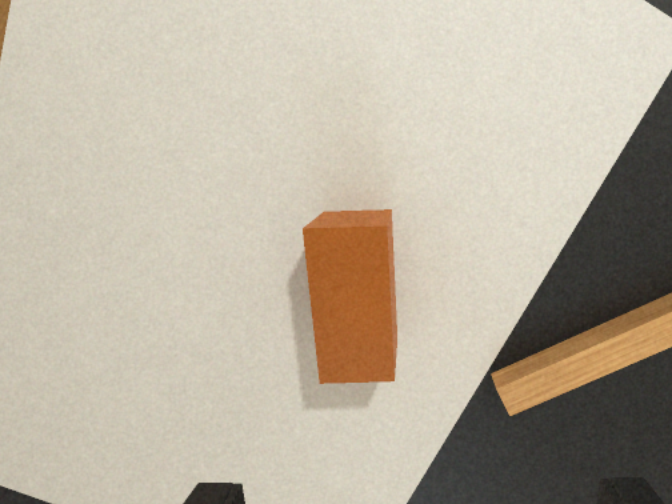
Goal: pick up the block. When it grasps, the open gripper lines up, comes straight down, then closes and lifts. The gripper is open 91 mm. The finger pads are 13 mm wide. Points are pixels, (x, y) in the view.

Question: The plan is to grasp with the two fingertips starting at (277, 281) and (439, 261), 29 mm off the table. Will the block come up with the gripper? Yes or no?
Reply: Yes
